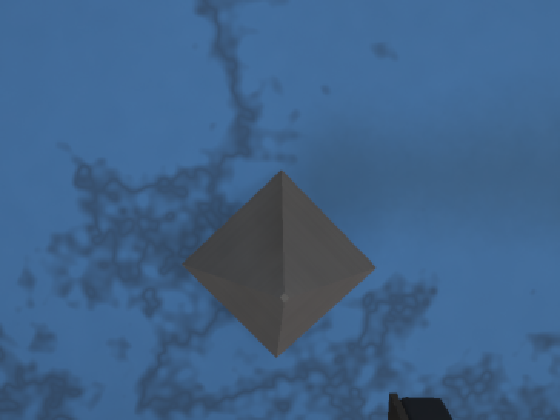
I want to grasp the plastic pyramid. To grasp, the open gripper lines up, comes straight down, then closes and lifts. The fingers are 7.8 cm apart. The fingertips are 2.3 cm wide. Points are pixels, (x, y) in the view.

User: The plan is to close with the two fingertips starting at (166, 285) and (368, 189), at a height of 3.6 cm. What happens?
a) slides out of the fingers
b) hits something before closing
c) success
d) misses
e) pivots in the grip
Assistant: d
